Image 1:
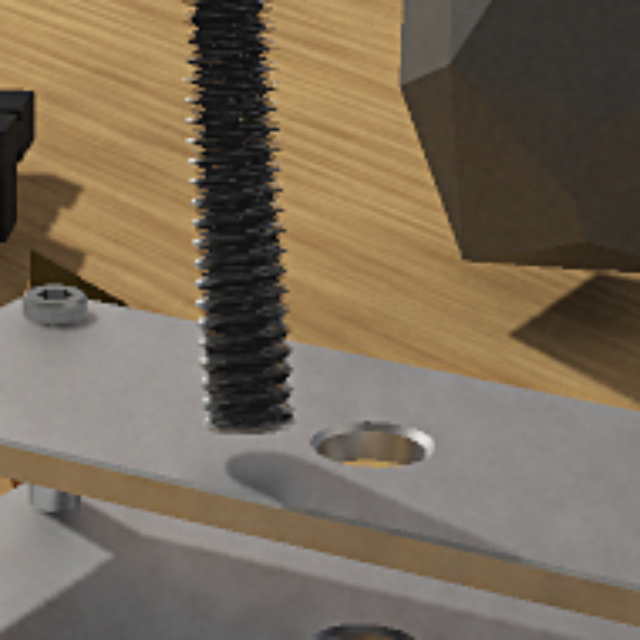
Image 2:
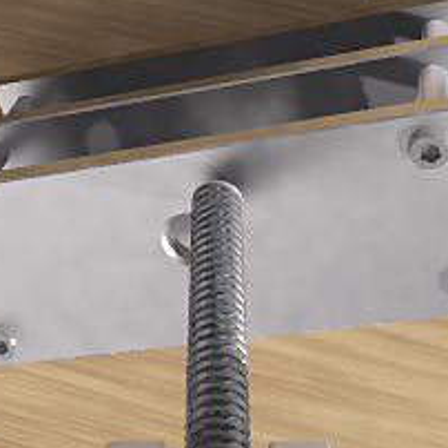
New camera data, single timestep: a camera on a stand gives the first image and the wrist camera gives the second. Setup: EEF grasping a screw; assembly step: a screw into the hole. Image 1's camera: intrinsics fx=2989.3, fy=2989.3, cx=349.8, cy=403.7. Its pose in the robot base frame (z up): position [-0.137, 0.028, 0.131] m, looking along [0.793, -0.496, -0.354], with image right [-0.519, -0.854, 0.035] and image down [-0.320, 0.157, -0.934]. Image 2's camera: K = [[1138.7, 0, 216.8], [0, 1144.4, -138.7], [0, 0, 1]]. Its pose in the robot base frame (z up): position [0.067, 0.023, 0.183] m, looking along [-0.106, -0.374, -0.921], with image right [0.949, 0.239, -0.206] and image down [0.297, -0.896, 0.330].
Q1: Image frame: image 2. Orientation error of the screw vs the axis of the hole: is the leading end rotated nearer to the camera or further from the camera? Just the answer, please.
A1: nearer
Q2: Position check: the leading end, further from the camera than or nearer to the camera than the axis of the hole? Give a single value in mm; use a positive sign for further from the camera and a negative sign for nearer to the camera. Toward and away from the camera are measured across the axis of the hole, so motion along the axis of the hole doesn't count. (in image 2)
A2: -11.1
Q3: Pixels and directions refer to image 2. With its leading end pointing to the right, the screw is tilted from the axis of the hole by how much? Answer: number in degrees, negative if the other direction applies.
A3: -12.9
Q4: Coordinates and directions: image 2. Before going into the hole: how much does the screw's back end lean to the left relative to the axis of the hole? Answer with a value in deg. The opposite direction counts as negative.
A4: -12.9
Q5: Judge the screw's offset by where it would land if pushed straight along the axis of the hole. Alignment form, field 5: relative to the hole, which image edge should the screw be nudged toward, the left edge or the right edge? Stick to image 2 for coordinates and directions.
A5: Left edge
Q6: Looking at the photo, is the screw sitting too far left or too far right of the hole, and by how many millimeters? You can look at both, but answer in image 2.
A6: Too far right, 1.5 mm
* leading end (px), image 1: (249, 428)
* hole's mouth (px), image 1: (372, 444)
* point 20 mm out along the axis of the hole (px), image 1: (381, 218)
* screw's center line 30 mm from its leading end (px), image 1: (230, 64)
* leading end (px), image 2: (217, 199)
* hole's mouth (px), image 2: (193, 240)
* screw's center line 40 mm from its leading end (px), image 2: (217, 430)
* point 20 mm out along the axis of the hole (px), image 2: (161, 330)
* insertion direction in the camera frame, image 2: [0.21, -0.33, 0.92]
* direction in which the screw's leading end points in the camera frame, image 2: [0.00, -0.42, 0.91]
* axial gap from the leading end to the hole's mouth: 2.7 mm
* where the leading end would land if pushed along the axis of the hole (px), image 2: (221, 188)
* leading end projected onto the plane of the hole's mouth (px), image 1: (248, 458)
